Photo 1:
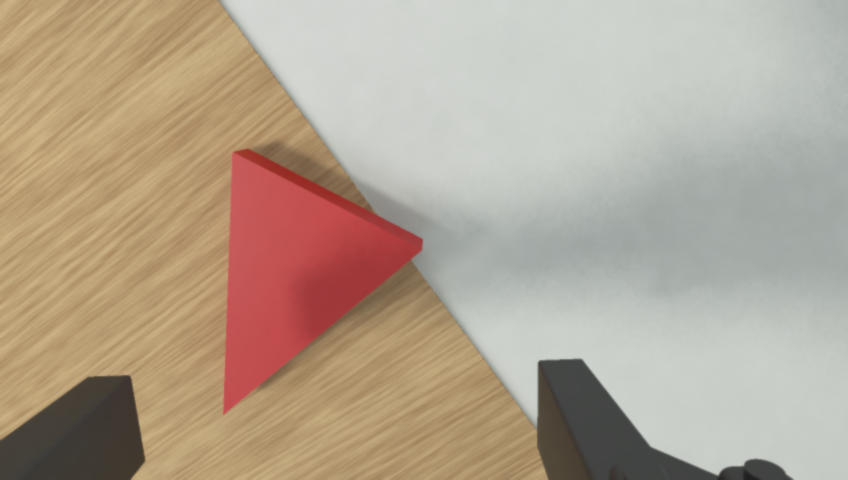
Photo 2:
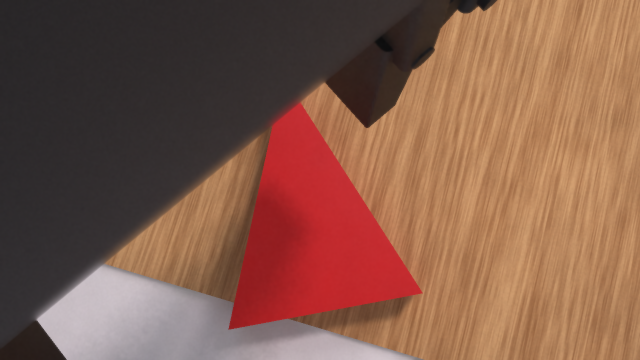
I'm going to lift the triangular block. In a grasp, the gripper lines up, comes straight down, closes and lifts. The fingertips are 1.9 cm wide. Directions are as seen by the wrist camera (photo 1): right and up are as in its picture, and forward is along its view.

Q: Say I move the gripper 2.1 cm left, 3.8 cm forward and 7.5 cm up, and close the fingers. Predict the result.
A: The fingers miss it, and close on air.

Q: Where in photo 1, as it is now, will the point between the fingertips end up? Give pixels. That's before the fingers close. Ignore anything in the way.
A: [280, 87]

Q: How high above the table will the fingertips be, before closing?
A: 0.6 cm
